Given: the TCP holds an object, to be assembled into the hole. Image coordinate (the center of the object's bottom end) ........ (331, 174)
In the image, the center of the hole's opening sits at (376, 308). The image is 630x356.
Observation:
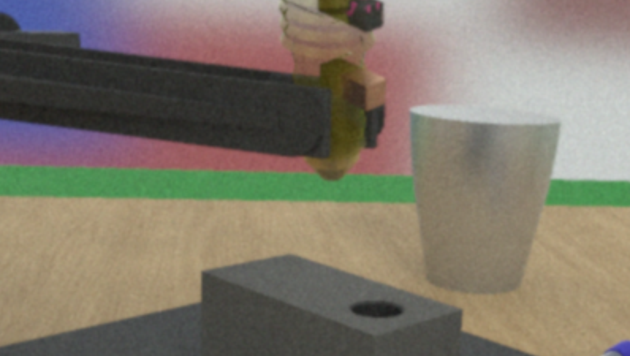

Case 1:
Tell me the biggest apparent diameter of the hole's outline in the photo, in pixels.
51 px

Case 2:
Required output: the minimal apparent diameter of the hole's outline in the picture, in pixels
16 px

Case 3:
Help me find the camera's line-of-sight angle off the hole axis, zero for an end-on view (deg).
72 deg

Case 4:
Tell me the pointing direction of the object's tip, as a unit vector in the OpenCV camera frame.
[-0.06, 0.81, 0.58]

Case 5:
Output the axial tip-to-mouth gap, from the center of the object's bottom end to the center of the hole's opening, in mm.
30.0 mm

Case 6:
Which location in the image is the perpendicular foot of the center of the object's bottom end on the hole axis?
(383, 171)

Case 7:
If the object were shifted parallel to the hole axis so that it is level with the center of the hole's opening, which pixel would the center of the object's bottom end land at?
(326, 317)

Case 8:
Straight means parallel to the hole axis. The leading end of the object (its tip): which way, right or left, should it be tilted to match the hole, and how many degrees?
Left, 2°

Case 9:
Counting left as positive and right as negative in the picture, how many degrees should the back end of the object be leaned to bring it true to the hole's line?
-2°

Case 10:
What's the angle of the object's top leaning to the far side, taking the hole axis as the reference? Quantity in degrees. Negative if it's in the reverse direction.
-22

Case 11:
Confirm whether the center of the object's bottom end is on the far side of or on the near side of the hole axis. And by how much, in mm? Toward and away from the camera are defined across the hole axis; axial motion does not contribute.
Near side, 6.6 mm

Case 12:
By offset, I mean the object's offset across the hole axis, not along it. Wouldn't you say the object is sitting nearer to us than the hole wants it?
Yes
